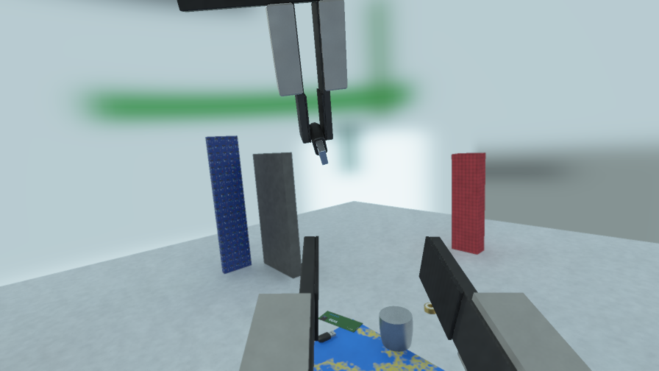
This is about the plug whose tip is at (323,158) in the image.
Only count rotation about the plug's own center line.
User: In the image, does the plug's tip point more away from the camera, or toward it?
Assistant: toward

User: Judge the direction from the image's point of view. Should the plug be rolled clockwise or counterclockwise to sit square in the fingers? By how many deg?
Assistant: clockwise, 9°
